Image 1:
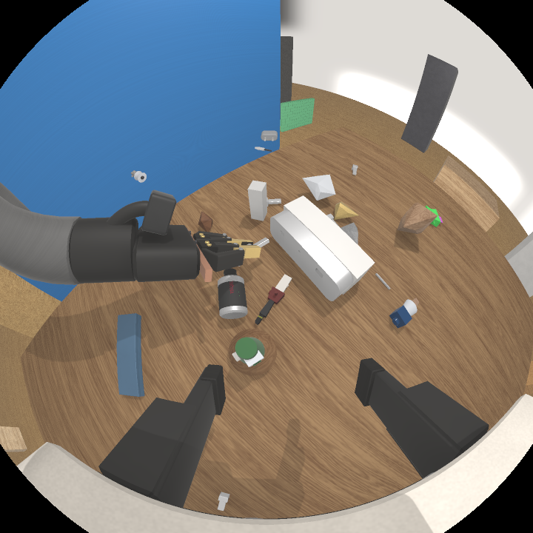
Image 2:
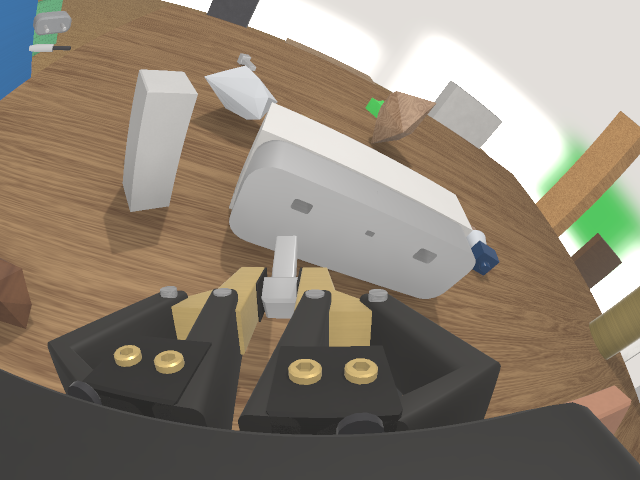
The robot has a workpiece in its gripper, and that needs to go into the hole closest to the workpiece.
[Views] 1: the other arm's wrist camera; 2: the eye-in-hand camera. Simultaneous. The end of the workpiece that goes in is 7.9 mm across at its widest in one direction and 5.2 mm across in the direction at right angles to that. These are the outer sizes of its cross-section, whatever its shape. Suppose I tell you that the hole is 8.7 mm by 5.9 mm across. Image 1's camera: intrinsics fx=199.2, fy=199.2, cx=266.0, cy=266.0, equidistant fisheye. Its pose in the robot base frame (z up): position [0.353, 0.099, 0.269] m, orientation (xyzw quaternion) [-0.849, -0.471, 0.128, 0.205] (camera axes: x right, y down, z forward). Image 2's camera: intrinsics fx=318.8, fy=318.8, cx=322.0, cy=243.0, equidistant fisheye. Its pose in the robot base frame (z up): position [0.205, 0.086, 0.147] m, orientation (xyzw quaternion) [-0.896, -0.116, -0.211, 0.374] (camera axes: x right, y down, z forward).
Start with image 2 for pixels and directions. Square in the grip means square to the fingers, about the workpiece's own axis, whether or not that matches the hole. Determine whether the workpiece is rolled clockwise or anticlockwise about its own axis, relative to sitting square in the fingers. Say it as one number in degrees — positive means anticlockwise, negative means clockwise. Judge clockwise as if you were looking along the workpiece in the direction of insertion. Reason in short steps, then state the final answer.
Across its leading end, its midline runs from (277, 240) to (298, 240)
Square in the fingers, that would run from (277, 240) to (298, 240)
So it's rolled about 0°
So: 0

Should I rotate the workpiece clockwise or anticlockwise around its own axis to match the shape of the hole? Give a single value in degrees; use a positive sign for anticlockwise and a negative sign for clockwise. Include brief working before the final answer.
Across its leading end, its midline runs from (277, 240) to (298, 240)
Matched to the hole, that would run from (277, 236) to (297, 243)
So it's rolled about 28° anticlockwise
So: -28

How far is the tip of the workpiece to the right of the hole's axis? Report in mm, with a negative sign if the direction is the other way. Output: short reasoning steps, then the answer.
Leading end at (287, 240), hole at (301, 206)
Gap along the axis ≈ 20.0 mm
Pushed straight in, it lands at (291, 206)
Its miss has a component of 10.6 px to the left
Scale that way ≈ 2.36 px/mm
Offset = 10.6 / 2.36 = 4.5 mm
So: -4.5

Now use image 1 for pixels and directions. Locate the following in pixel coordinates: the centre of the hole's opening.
(282, 233)

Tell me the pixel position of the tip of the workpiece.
(267, 239)

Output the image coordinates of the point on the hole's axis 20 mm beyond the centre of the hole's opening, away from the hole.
(269, 240)

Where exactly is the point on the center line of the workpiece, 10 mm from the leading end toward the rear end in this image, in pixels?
(261, 243)

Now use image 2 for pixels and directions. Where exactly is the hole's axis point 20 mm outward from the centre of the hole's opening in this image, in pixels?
(299, 239)

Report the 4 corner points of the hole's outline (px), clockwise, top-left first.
(295, 197), (313, 205), (307, 214), (289, 207)

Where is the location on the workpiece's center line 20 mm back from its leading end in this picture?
(283, 282)

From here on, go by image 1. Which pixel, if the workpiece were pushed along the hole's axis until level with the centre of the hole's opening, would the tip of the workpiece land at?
(280, 232)
